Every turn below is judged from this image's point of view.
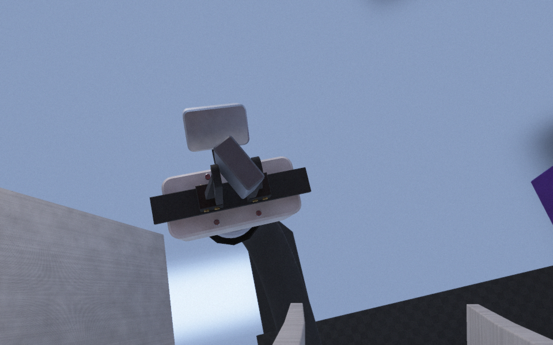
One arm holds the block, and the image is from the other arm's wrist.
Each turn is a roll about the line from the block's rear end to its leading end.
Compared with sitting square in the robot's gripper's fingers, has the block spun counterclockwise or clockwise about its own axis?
counterclockwise
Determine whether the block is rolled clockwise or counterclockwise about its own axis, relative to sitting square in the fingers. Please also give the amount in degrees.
counterclockwise, 28°
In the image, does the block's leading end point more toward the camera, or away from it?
toward
